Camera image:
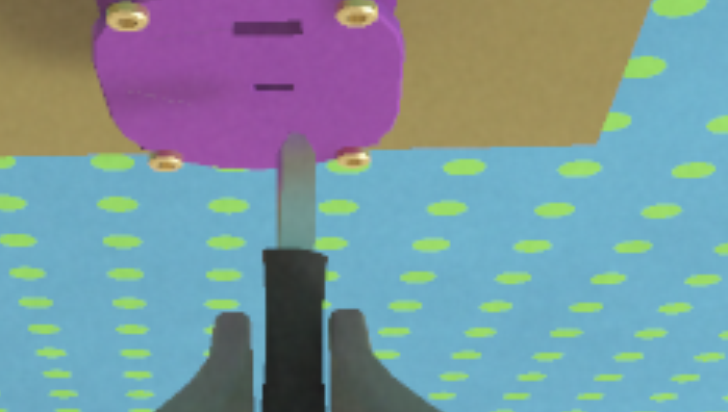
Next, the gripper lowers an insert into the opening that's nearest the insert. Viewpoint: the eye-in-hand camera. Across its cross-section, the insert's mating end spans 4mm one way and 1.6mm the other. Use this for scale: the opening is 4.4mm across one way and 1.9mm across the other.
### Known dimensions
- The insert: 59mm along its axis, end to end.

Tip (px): [296, 133]
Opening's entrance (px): [272, 88]
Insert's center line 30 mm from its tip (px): [293, 391]
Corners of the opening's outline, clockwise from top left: [253, 85], [291, 84], [292, 91], [254, 92]
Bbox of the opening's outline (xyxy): [253, 84, 292, 92]
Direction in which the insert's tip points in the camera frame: [0.01, -0.94, 0.33]
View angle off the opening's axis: 65°
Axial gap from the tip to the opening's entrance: 6.5 mm
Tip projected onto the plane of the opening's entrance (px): [295, 81]

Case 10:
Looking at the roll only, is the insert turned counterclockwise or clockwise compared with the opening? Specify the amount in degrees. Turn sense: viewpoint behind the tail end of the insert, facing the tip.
Hard to tell from this view: probably between 46° clockwise and 4° clockwise. A closer look or another angle would help.

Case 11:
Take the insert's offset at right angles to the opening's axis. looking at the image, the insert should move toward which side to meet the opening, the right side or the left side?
the left side

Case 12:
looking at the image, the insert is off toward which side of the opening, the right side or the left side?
the right side

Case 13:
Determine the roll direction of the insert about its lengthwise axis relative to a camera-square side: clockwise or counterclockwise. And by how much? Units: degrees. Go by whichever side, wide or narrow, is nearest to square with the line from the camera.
Can't tell exactly from this view: somewhere between 32° clockwise and 10° counterclockwise. A closer look or another angle would help.

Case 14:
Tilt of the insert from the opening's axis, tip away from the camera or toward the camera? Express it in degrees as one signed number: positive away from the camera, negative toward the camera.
-1

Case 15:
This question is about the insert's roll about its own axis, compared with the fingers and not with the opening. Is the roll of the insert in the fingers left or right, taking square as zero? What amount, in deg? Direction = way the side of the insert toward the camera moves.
Unclear from this view: probably between 9° left and 32° right. A closer look or another angle would help.
